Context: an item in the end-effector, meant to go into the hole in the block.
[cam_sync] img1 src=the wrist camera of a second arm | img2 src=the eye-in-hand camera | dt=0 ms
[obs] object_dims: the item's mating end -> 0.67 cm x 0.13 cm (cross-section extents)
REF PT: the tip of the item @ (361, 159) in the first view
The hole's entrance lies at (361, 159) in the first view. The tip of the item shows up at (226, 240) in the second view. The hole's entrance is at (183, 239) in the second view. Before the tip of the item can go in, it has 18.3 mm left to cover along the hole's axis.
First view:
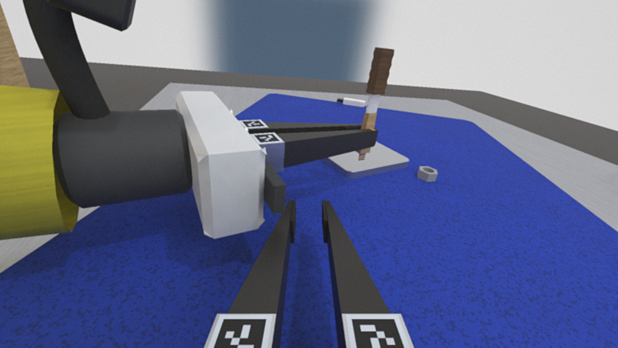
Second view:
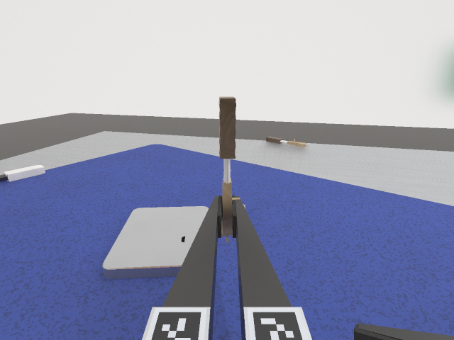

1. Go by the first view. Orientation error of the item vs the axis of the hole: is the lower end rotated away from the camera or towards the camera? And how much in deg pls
towards, 0.1 deg
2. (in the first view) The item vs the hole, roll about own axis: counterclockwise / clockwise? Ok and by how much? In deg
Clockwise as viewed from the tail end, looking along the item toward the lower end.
Hard to tell from this view: probably between 16.0 deg clockwise and 19.0 deg counterclockwise. A closer look or another angle would help.
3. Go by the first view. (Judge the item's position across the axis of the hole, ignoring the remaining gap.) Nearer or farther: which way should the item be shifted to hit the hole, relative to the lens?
Farther
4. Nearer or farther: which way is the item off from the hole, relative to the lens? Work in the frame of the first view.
Nearer
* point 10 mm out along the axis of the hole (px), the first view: (363, 150)
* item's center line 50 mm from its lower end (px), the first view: (374, 98)
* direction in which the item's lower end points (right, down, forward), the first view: [-0.11, 0.88, 0.46]
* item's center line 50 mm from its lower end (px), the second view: (227, 161)
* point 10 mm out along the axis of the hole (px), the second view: (182, 227)
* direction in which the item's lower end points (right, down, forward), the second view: [0.00, 0.95, 0.33]
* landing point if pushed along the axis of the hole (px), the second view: (226, 265)
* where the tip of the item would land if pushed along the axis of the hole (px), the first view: (356, 178)
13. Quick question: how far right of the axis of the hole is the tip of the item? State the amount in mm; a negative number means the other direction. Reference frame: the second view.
28.8
